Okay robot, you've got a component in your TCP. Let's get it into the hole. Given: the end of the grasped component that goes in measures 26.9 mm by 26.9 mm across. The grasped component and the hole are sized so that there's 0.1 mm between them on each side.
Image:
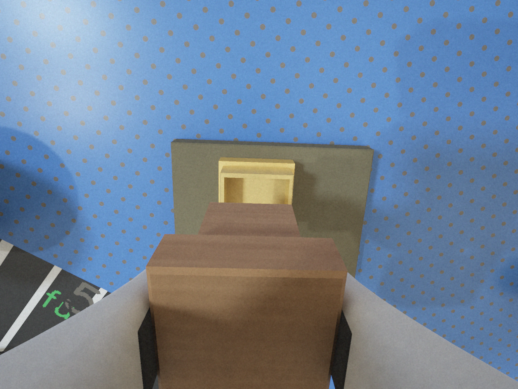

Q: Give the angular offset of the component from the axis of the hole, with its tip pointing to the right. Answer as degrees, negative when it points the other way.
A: 1

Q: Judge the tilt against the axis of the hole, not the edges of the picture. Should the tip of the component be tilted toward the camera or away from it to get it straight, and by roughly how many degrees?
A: Away from the camera, 3°

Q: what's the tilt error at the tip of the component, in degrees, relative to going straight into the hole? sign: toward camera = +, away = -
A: +3°
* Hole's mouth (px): [255, 209]
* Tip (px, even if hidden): [249, 238]
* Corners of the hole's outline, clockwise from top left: [224, 177], [289, 179], [285, 238], [223, 237]
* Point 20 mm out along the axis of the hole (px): [256, 228]
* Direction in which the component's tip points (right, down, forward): [-0.02, -0.34, 0.94]
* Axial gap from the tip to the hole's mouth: 26.1 mm
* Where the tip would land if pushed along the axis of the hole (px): [250, 210]
